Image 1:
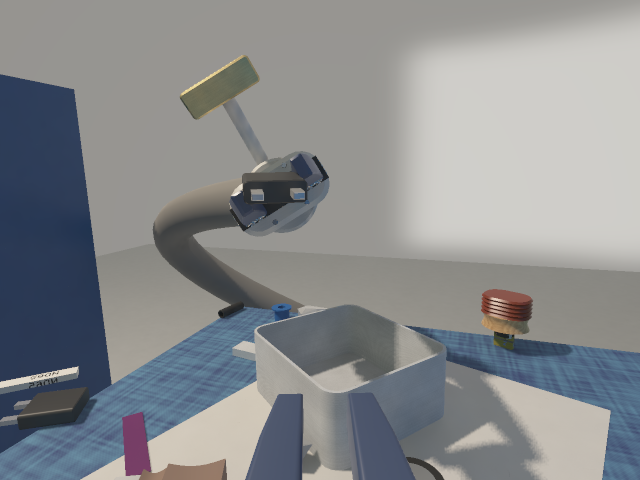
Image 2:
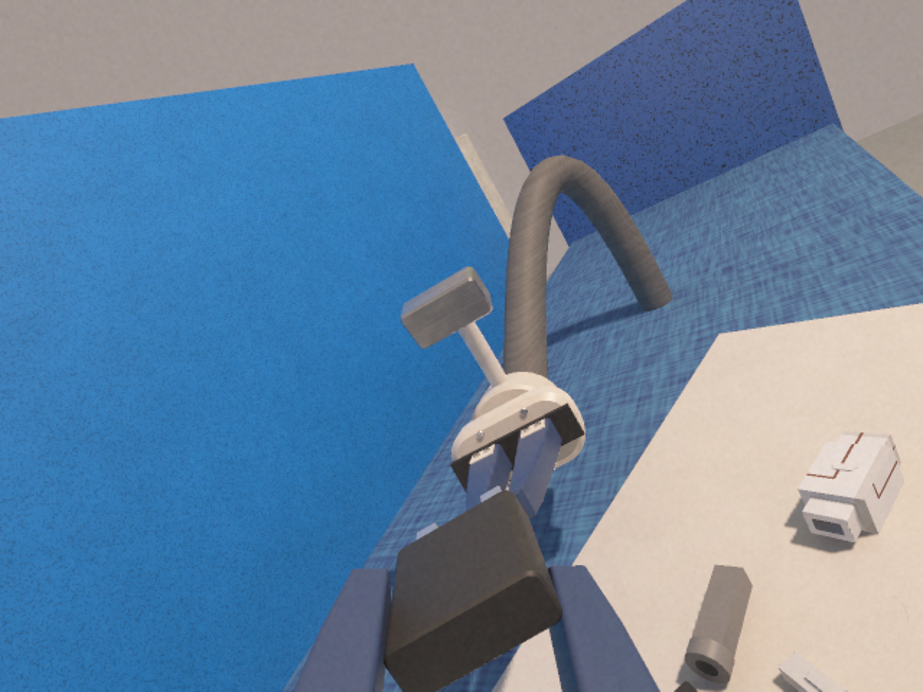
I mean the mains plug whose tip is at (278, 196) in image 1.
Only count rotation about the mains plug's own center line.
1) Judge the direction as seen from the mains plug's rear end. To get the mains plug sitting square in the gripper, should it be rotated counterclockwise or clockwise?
clockwise

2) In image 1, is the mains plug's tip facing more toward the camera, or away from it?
toward
